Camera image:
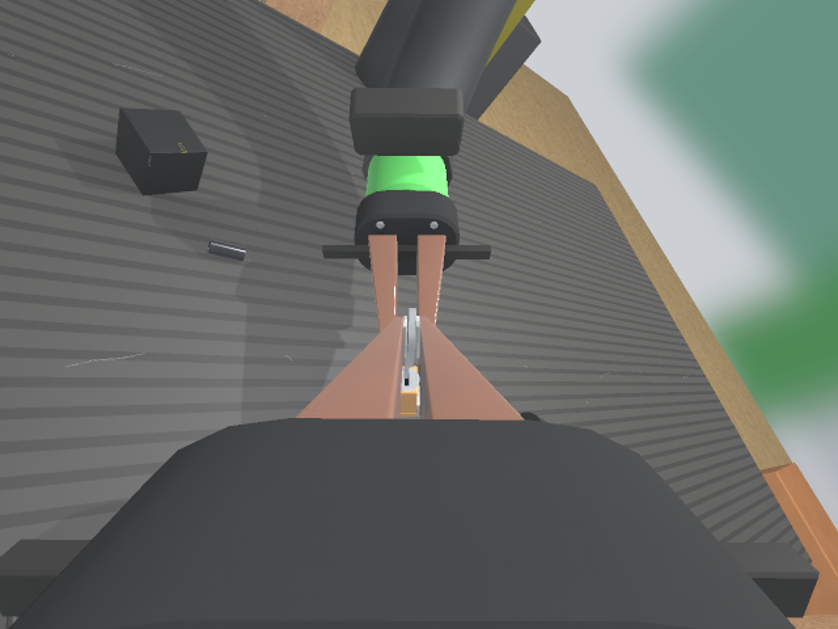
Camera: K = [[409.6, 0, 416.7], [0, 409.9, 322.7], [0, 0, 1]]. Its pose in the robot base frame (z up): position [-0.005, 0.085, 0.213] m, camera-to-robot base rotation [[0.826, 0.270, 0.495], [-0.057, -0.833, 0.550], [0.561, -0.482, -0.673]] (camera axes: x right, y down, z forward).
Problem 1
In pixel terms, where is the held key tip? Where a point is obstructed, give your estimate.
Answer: (405, 375)
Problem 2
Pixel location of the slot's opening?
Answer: (406, 379)
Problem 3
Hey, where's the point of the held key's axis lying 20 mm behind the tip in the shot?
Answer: (408, 354)
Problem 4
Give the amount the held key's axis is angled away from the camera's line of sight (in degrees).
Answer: 27
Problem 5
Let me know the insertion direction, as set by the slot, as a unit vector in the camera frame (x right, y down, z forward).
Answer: [-0.02, 0.56, 0.83]
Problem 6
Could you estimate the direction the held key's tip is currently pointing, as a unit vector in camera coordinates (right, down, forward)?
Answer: [-0.08, 0.56, 0.83]
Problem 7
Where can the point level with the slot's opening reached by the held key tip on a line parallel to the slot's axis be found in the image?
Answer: (405, 375)
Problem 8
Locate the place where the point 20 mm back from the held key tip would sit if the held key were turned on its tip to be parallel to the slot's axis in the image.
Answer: (405, 354)
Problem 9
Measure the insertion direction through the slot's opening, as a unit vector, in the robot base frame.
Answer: [0.55, -0.01, -0.84]
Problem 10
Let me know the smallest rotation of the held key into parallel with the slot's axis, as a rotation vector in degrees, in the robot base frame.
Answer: [0, -4, 0]
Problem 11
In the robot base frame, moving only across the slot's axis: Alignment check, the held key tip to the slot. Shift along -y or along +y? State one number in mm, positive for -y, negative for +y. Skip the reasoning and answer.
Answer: 1.9
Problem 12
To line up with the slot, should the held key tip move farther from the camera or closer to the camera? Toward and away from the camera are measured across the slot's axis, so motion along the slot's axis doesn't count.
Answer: Closer
